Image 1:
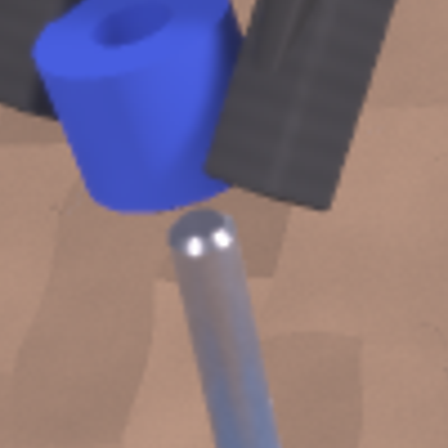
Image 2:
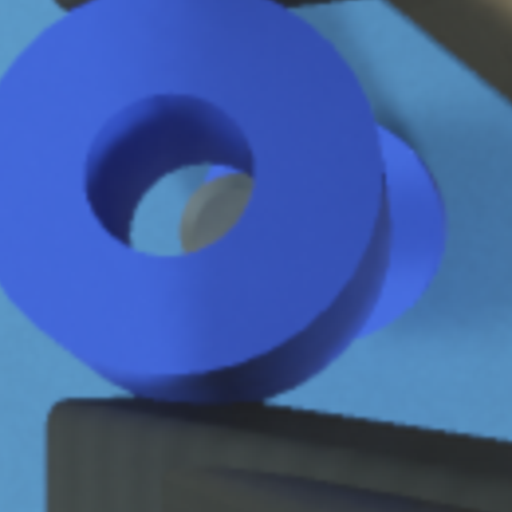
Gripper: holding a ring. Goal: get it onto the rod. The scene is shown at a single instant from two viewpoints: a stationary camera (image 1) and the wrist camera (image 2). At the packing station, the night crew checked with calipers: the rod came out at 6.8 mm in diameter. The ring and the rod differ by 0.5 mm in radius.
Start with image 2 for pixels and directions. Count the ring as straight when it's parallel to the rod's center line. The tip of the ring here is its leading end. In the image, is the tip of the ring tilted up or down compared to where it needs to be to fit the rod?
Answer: down

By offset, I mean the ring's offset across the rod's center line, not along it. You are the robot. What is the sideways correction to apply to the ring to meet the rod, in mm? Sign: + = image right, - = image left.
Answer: +1 mm
